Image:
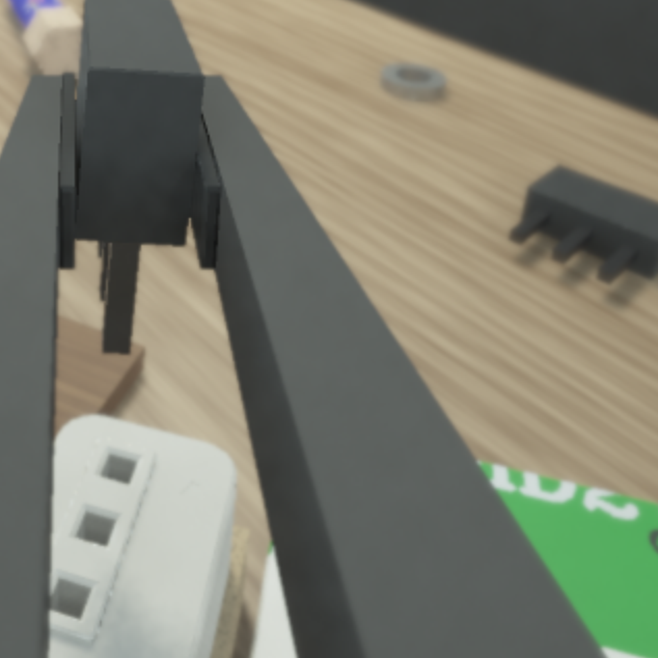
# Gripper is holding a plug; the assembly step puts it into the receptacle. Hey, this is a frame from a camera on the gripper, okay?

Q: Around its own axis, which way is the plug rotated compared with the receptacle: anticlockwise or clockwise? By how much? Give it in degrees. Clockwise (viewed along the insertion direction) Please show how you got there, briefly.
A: Across its bottom, its midline runs from (99, 294) to (124, 296)
Matched to the receptacle, that would run from (99, 292) to (124, 298)
So it's rolled about 19° anticlockwise
=> 19° anticlockwise
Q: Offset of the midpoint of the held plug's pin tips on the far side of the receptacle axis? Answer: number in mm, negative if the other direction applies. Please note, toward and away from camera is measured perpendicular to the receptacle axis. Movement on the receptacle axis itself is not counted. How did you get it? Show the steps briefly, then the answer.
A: Bottom at (111, 295), receptacle at (96, 525)
Gap along the axis ≈ 38.1 mm
Pushed straight in, it lands at (108, 497)
Its miss has a component of 28.6 px further from the camera
Scale that way ≈ 5.48 px/mm
Offset = 28.6 / 5.48 = 5.2 mm
=> +5.2
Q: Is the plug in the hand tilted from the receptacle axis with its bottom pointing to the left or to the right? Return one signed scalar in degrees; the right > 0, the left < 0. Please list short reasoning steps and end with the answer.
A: Bottom at (111, 295)
30 mm back along its center line: (129, 94)
If it were straight, that would be at (115, 103)
The difference has a component of 15.0 px to the right
At about 7.67 px/mm, that's 15.0 / 7.67 = 2.0 mm
Its tail end leans asin(2.0 / 30) = 4° that way, so its bottom points to the left
=> -4
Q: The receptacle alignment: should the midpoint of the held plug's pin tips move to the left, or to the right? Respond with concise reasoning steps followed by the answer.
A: Bottom at (111, 295), receptacle at (96, 525)
Gap along the axis ≈ 38.1 mm
Pushed straight in, it lands at (108, 497)
Its miss has a component of 12.1 px to the right
Scale that way ≈ 6.53 px/mm
Offset = 12.1 / 6.53 = 1.9 mm
=> left
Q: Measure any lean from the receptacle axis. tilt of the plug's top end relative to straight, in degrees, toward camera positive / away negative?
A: -6°
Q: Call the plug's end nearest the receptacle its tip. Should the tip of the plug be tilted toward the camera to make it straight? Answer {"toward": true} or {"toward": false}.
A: {"toward": false}
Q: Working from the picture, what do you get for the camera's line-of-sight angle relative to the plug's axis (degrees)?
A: 59
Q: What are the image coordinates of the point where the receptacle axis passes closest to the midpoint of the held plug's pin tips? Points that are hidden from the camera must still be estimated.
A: (98, 319)
